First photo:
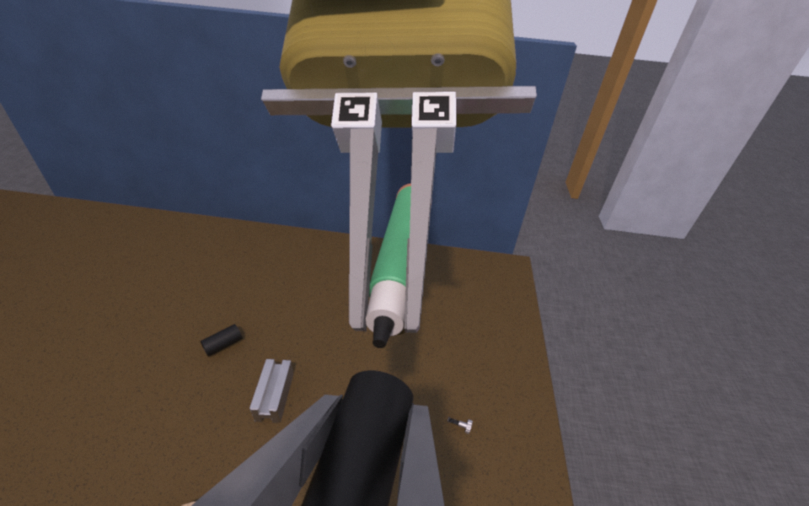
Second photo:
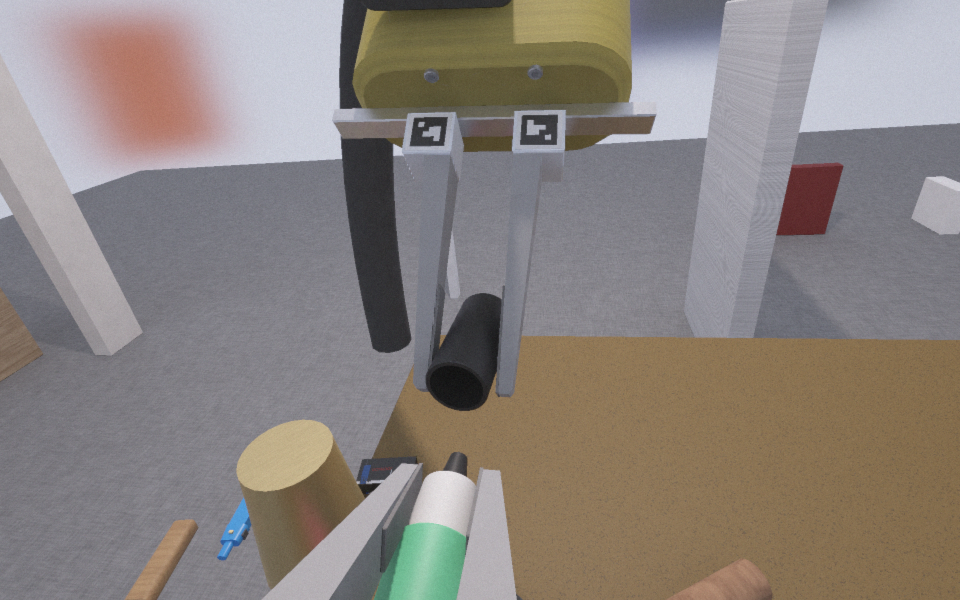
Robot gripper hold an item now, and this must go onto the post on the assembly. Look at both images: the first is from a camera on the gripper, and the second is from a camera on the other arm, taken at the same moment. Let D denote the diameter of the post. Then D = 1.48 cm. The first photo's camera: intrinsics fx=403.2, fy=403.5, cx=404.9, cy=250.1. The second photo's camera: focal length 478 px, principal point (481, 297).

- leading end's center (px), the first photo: (381, 390)
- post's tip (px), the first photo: (379, 344)
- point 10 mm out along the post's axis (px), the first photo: (373, 369)
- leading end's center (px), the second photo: (456, 387)
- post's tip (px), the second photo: (458, 457)
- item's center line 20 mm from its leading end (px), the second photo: (474, 344)
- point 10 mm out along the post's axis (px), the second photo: (466, 427)
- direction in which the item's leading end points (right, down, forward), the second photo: [-0.25, 0.52, -0.82]
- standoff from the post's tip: 20 mm
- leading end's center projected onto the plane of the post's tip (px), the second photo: (439, 442)
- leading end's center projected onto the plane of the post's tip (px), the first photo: (392, 336)

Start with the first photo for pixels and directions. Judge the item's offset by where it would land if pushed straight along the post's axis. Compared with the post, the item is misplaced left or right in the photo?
Right

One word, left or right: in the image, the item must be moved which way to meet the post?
left

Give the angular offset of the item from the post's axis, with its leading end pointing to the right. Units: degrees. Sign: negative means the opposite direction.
5

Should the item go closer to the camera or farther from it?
Farther

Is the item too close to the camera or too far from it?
Too close

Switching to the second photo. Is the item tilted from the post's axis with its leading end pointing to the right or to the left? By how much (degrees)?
left, 5 degrees

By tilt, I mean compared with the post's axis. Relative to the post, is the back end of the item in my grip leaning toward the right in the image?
Yes

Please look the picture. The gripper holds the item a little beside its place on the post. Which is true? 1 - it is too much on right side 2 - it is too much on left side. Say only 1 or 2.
2

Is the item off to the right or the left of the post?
It's off to the left.
